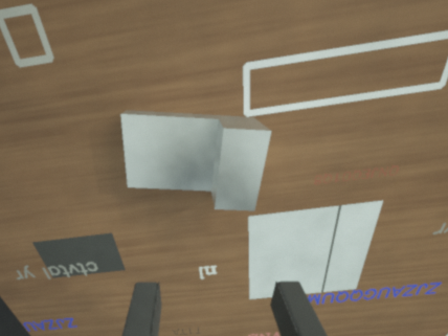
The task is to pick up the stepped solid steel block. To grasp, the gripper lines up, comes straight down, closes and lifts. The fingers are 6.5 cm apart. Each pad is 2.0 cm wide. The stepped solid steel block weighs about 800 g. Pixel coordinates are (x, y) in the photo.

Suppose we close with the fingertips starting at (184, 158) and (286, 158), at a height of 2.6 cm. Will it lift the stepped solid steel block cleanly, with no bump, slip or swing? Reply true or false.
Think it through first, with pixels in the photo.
Way in: clear.
The fingers overlap it by 2.0 cm from their tips.
Width at the pads: 2.6 cm
Once gripped, the pads press on it head-on.
Weight: about 800 g
Center of mass: (203, 156), 2.1 cm horizontally from the middle of where it's gripped
The pads can hold that.
Answer: true
